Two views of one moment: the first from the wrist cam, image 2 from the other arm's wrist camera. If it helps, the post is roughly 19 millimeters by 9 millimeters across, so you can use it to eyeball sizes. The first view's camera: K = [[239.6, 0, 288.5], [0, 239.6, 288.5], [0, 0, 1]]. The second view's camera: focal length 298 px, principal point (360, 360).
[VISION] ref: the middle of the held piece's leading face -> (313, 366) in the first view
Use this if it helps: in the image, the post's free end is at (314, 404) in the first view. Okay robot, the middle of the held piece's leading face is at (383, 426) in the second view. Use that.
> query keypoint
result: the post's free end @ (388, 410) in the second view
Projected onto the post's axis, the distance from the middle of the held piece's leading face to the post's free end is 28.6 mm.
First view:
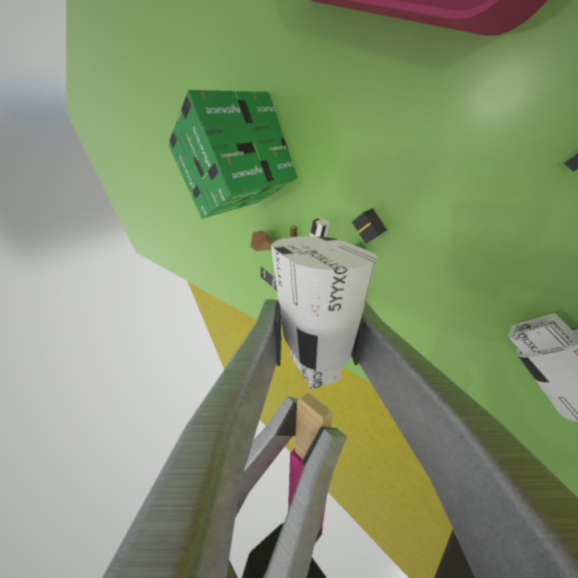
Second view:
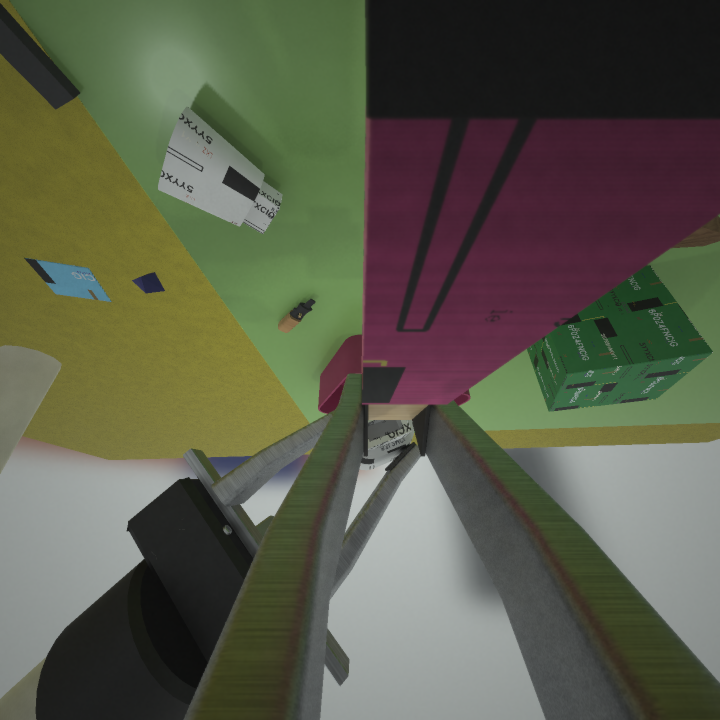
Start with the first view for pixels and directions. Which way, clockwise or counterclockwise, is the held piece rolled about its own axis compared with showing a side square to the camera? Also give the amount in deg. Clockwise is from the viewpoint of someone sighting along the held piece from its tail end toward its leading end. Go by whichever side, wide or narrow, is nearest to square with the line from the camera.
Counterclockwise, 29°
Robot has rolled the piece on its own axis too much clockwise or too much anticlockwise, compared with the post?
clockwise
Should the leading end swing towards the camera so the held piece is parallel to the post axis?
Yes
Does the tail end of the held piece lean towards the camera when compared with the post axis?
Yes
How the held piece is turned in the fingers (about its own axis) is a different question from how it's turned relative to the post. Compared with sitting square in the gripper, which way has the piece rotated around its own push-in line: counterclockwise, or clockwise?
It has rotated counterclockwise, by 22 degrees.
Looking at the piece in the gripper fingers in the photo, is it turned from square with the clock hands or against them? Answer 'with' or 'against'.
against
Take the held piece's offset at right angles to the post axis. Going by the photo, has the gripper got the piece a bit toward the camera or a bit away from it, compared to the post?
A bit toward the camera, 3 mm.
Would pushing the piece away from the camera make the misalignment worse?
No
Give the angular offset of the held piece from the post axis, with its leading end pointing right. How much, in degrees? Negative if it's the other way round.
1
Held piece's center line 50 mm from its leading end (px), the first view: (318, 275)
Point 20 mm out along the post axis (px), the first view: (317, 376)
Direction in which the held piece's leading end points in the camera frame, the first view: [0.01, 0.91, 0.42]
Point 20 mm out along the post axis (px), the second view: (384, 417)
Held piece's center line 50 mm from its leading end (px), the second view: (377, 438)
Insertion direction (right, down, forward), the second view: [0.00, -0.33, -0.94]
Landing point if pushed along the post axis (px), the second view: (388, 418)
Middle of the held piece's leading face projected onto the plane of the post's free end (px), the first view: (310, 407)
